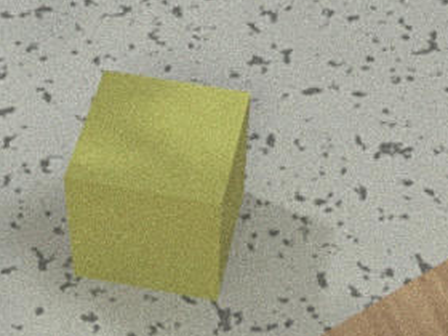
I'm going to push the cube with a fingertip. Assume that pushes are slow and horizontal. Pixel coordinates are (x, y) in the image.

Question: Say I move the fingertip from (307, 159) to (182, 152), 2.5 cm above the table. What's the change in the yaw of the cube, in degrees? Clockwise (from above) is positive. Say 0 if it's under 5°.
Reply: -37

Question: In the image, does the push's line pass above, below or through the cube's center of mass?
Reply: Above it

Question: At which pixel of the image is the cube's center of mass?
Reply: (160, 185)

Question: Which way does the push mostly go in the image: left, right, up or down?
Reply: left
